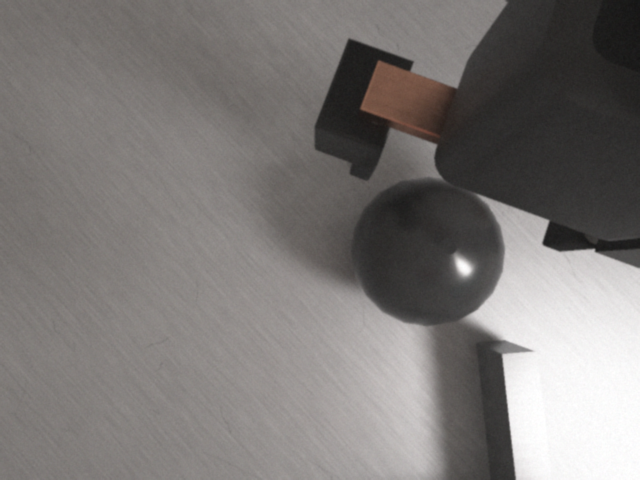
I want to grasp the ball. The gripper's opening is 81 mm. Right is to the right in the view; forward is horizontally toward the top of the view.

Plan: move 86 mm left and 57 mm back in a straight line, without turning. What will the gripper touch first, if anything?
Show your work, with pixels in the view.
Path of the gripper's tip: (462, 190) to (268, 320)
Height above the table: 50 mm to 50 mm
After 22 mm, a finger hits the ball at (501, 270).
Answer: The ball
